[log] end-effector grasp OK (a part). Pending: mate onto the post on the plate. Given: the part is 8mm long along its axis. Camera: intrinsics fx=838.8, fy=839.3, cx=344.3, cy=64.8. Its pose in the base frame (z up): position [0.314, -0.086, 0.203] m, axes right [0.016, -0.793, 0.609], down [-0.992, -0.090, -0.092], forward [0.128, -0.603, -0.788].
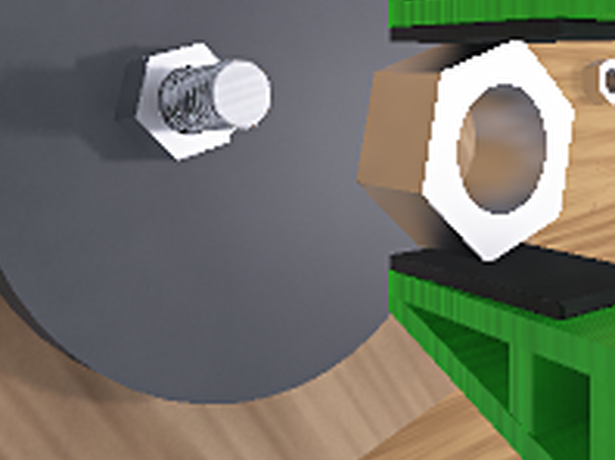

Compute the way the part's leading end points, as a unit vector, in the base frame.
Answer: [0.09, -0.01, -1.00]
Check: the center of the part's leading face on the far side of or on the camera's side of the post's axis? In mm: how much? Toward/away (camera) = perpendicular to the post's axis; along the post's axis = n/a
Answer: 8.4 mm to the camera's side
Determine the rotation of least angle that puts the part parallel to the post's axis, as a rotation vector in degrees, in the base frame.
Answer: [1, 5, 0]
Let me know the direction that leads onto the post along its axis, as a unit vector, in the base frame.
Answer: [0.00, 0.00, -1.00]
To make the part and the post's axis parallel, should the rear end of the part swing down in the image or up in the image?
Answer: Up
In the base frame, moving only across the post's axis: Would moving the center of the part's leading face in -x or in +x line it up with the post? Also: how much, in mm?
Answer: 7.8 mm +x
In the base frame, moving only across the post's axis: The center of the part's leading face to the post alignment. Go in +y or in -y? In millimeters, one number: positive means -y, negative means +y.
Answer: 7.5
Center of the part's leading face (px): (432, 141)
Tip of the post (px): (242, 93)
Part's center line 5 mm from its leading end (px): (472, 145)
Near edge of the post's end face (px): (212, 95)
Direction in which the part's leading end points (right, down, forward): [-0.60, 0.00, 0.80]
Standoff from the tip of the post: 46.0 mm
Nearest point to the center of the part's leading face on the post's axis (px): (490, 62)
